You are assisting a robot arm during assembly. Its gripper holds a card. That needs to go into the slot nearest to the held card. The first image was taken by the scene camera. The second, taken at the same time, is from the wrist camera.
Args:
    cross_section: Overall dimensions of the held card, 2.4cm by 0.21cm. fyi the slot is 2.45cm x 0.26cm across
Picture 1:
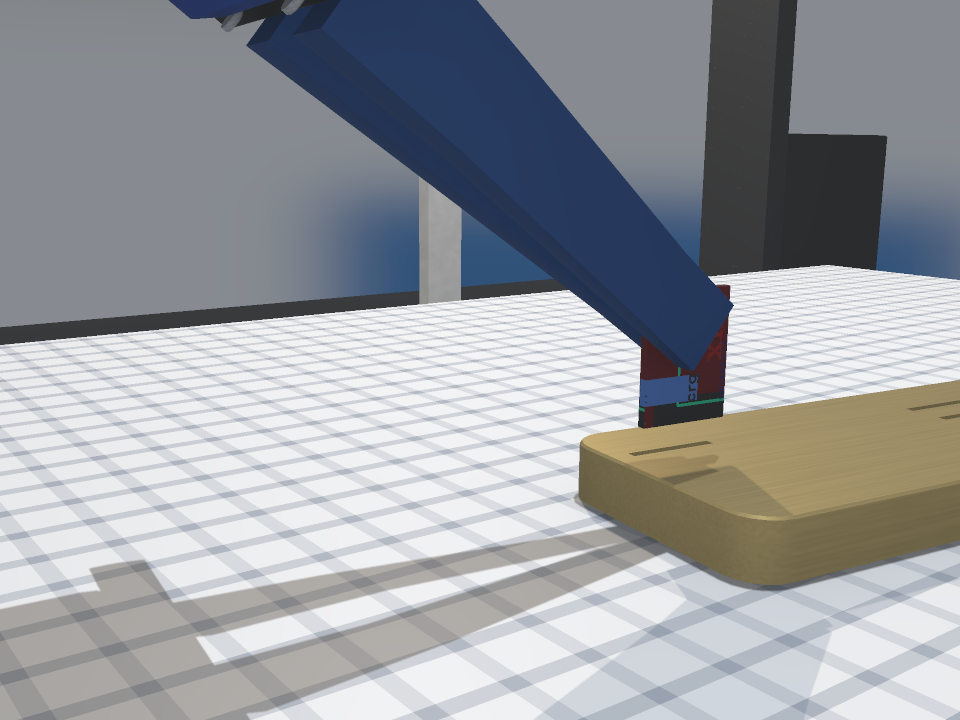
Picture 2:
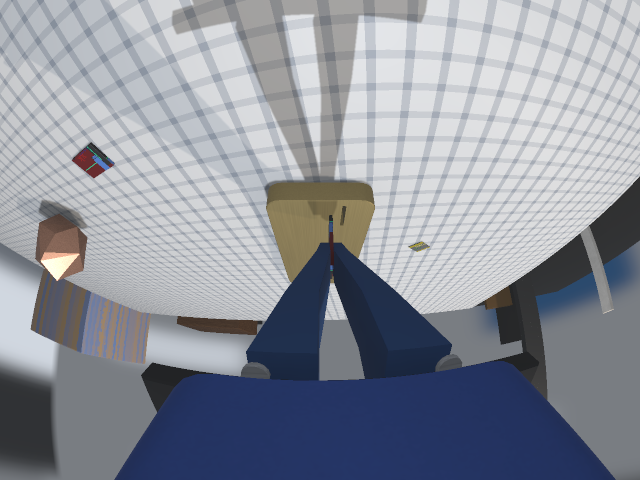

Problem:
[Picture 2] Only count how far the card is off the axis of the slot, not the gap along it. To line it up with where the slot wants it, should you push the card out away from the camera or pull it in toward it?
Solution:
Push out
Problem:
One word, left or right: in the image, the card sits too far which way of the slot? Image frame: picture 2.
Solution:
left
